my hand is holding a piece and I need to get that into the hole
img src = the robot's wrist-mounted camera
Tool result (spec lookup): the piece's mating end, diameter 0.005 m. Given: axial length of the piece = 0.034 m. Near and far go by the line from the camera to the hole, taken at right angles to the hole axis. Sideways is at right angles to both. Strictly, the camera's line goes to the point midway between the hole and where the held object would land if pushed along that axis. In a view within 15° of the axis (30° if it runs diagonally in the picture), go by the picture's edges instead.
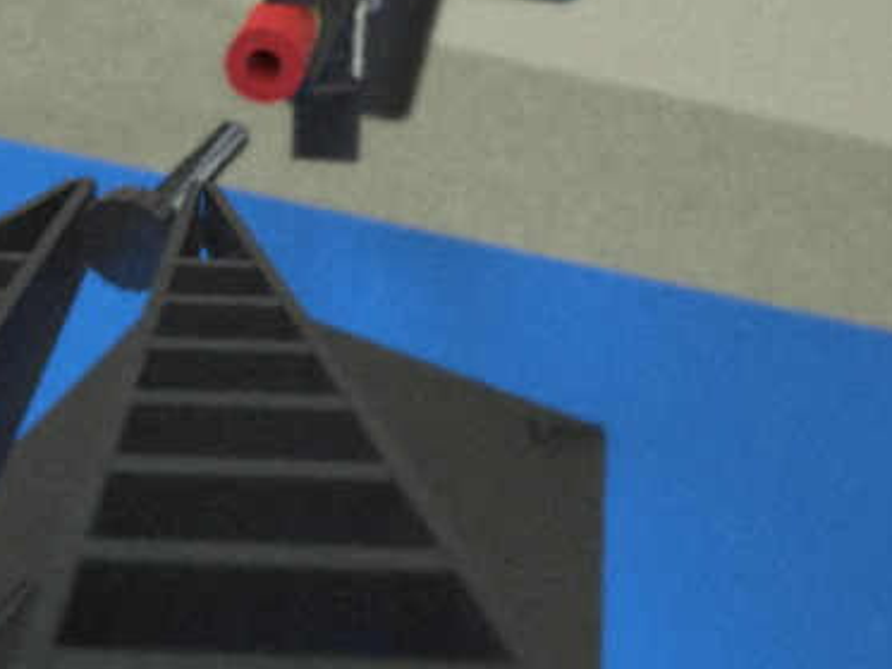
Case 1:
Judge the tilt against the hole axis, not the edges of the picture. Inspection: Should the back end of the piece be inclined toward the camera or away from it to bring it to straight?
The back end should be inclined 4° toward the camera.
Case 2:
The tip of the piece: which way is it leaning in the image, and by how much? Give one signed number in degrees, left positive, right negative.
-9°
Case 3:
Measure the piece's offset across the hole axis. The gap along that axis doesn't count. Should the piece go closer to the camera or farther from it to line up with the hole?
Closer
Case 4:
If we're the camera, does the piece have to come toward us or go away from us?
toward us
